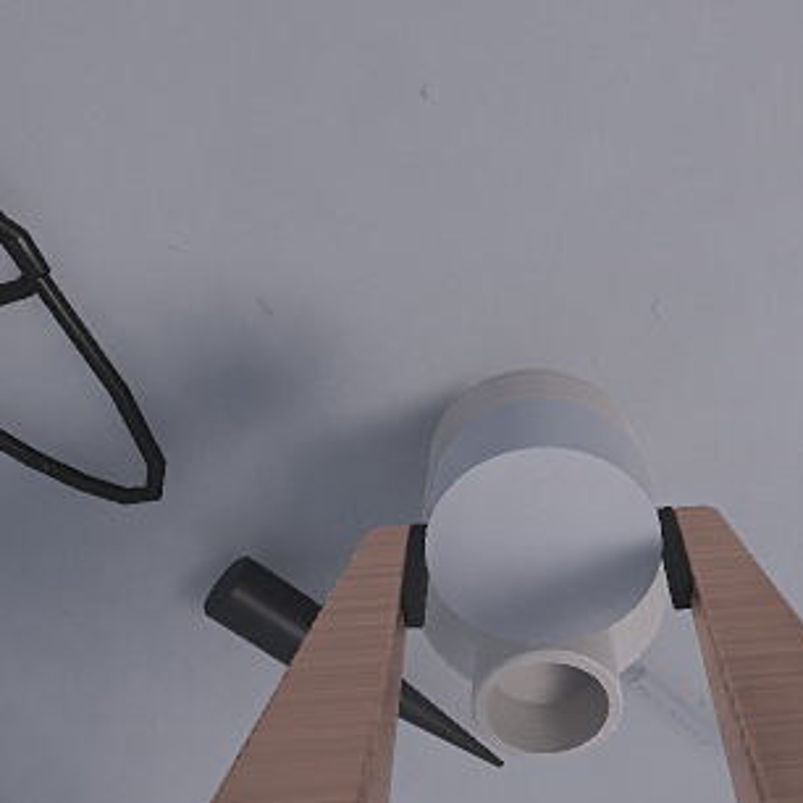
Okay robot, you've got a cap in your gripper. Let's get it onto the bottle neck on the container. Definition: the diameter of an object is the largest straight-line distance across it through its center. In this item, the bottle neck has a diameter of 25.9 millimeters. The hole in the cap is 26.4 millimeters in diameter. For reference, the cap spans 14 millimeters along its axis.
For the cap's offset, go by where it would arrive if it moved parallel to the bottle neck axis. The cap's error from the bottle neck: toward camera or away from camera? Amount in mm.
Toward camera, 44.0 mm.
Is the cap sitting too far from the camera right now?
No
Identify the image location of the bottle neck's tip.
(547, 709)
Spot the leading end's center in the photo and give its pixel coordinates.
(542, 497)
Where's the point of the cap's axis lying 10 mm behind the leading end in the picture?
(543, 535)
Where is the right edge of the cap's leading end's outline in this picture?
(650, 492)
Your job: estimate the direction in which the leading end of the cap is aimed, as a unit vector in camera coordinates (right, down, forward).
[-0.06, -0.55, 0.83]
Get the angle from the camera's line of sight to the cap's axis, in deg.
30.9°
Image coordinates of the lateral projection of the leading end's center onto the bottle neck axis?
(548, 720)
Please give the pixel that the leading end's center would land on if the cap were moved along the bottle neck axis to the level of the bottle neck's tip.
(541, 488)
